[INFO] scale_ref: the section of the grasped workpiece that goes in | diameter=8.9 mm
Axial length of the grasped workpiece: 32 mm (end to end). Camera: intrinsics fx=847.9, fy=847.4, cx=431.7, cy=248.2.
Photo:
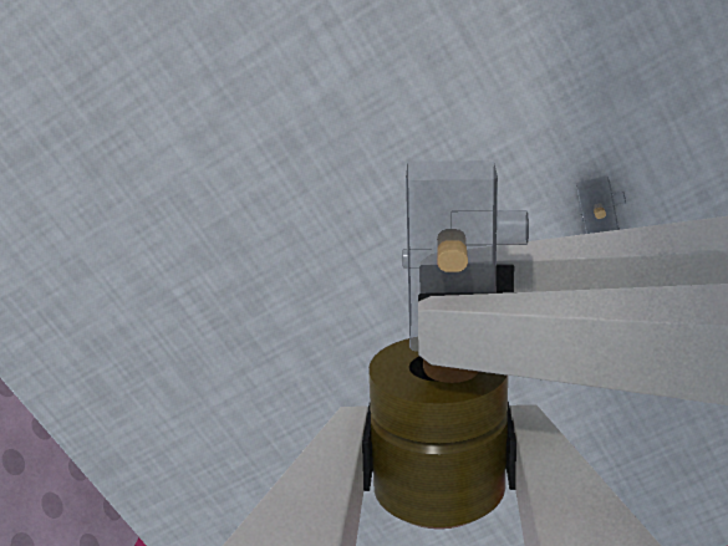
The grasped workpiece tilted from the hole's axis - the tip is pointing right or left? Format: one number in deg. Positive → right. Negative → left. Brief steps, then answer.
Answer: Tip at [451, 369]
30 mm back along its center line: [451, 183]
If it were straight, that would be at [451, 183]
The difference has a component of 0.0 px left
At about 7.0 px/mm, that's 0.0 / 7.0 = 0.0 mm
Its rear end leans asin(0.0 / 30) = 0° that way
So: 0

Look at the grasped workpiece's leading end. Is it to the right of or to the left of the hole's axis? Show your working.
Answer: Tip at [451, 369], hole at [438, 366]
Gap along the axis ≈ 0.3 mm
Pushed straight in, it lands at [451, 370]
Its miss has a component of 13.3 px right
Scale that way ≈ 6.4 px/mm
Offset = 13.3 / 6.4 = 2.1 mm
So: right

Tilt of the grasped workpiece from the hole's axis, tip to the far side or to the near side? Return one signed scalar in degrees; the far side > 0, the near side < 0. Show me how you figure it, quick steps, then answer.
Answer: If it were straight, the grasped workpiece would be seen about 61° from end-on
It's seen about 61° from end-on
Its rear end leans 61 - 61 = 0°
So: 0

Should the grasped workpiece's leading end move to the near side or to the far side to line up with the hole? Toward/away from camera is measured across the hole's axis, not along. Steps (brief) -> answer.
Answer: Tip at [451, 369], hole at [438, 366]
Gap along the axis ≈ 0.3 mm
Pushed straight in, it lands at [451, 370]
Its miss has a component of 4.4 px to the near side
Scale that way ≈ 3.13 px/mm
Offset = 4.4 / 3.13 = 1.4 mm
So: far side
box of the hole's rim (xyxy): [409, 352, 468, 381]
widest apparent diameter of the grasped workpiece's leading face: 54 px
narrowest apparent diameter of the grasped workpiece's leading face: 26 px
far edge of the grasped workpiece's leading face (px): [451, 356]
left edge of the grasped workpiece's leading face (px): [424, 369]
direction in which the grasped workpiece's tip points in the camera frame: [0.01, 0.93, 0.36]
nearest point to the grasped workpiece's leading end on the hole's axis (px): [438, 364]
